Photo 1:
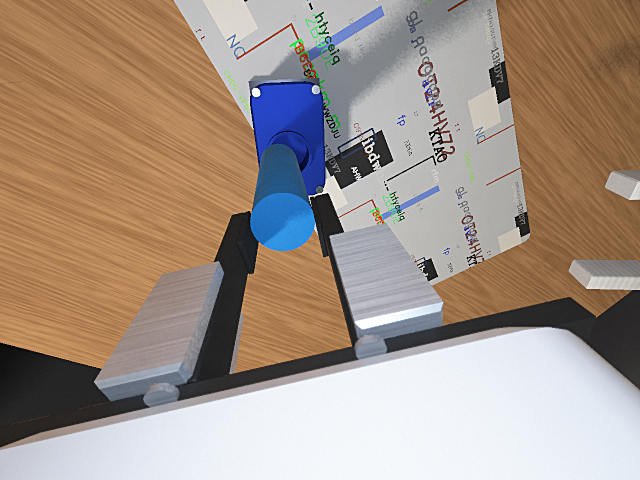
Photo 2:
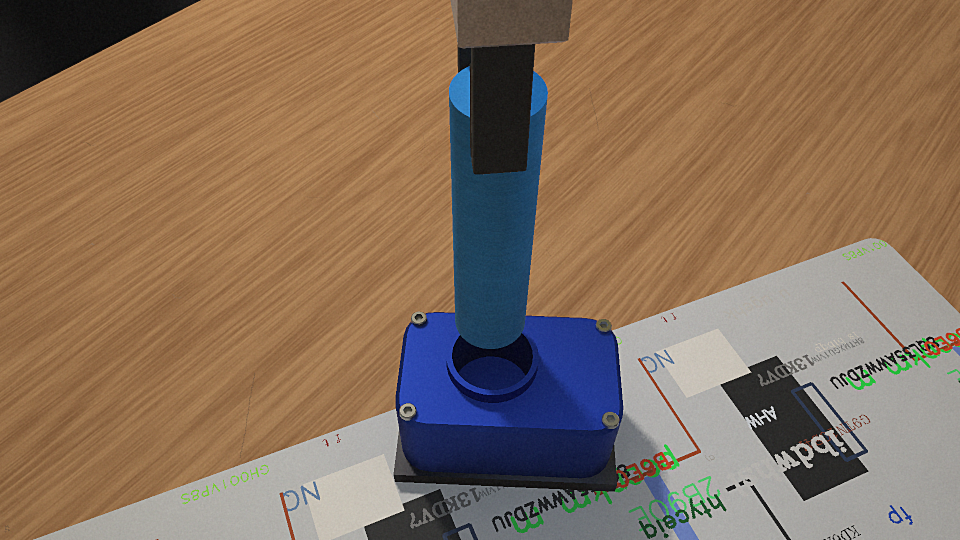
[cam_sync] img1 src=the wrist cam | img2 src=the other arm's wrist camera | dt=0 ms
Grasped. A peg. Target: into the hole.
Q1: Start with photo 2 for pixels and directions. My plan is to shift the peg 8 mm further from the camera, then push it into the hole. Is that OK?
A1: Not yet. That move goes the wrong way. Move the peg 8 mm nearer to the camera. Then slide it straight in.
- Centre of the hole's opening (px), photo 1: (289, 156)
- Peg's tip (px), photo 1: (279, 162)
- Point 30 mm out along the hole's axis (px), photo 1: (290, 166)
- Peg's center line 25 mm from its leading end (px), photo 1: (279, 171)
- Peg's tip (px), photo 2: (490, 319)
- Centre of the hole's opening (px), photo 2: (492, 354)
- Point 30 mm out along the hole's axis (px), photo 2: (494, 306)
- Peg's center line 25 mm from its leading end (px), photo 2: (491, 277)
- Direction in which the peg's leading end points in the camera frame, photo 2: [-0.01, 0.62, 0.79]
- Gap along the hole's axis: 12 mm
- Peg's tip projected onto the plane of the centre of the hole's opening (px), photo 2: (489, 337)
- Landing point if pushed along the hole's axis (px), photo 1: (279, 158)
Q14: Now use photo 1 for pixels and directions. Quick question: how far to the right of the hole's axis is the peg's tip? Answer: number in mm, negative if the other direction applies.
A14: -7
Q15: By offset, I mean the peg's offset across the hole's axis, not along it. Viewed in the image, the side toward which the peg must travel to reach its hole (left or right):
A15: Right
